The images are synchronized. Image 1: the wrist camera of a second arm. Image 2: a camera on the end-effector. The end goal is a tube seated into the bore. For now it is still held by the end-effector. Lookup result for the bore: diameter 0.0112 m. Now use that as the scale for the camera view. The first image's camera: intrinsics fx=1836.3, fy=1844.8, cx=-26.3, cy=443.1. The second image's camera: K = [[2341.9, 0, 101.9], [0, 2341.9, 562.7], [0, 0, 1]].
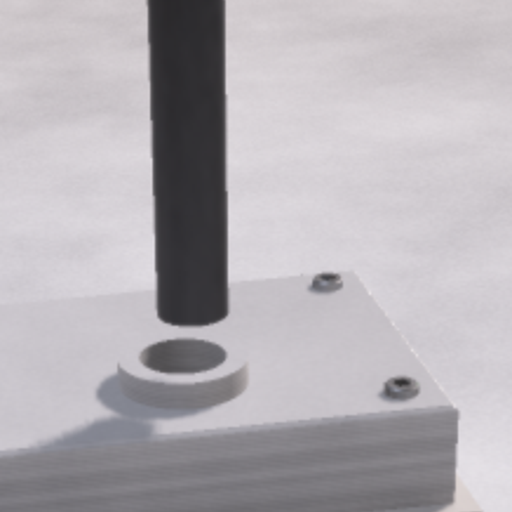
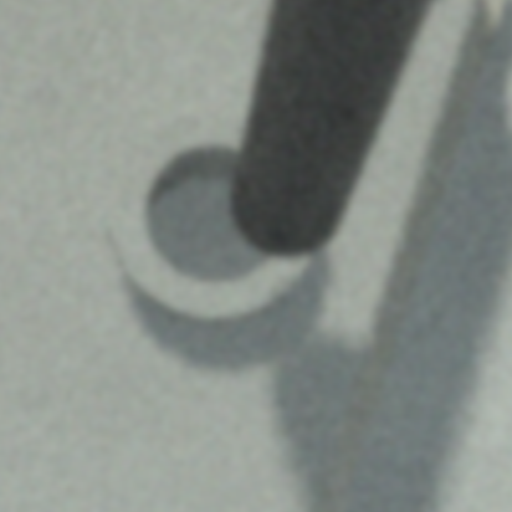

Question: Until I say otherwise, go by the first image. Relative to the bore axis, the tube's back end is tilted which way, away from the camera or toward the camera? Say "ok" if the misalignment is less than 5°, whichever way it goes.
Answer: ok

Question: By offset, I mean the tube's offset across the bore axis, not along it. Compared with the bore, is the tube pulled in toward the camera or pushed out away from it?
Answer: Pulled in

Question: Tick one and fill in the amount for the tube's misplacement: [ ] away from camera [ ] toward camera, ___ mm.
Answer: Toward camera, 5.0 mm

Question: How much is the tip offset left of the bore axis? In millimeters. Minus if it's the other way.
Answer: -1.4
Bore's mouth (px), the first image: (182, 356)
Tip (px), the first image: (192, 313)
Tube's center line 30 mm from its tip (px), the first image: (187, 71)
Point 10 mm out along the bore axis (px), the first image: (180, 282)
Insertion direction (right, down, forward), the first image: [0.07, 0.89, 0.44]
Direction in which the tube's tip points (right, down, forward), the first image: [0.07, 0.89, 0.44]
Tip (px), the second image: (287, 202)
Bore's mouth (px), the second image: (215, 213)
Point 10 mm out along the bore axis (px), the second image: (221, 180)
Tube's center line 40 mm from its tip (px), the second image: (341, 27)
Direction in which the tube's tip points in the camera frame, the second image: [0.00, 0.10, 0.99]
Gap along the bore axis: 7.9 mm
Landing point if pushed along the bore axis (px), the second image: (279, 227)
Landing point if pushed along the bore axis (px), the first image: (193, 372)
